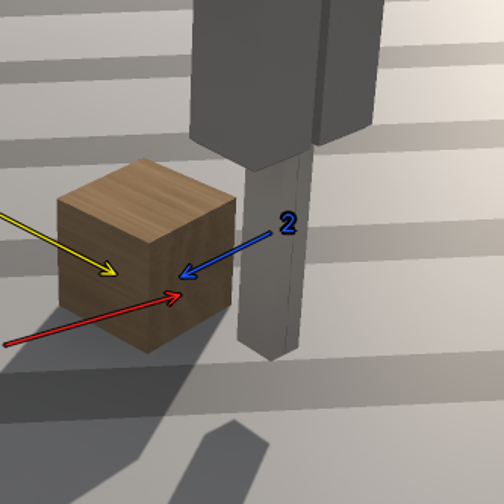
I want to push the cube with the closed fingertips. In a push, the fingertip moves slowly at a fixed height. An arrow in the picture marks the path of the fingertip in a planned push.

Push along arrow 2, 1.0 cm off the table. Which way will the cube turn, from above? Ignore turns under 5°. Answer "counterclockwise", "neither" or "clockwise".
clockwise
